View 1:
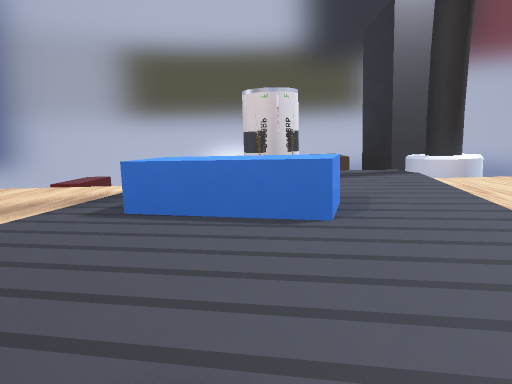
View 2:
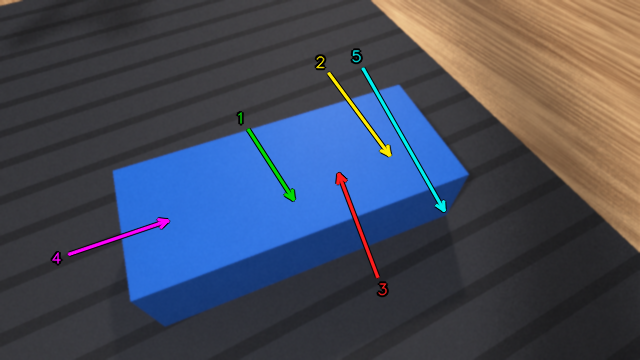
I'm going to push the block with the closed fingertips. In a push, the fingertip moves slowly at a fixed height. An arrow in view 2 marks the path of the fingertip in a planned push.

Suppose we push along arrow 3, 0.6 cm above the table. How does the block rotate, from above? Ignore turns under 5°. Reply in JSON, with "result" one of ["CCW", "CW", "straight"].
{"result": "CCW"}
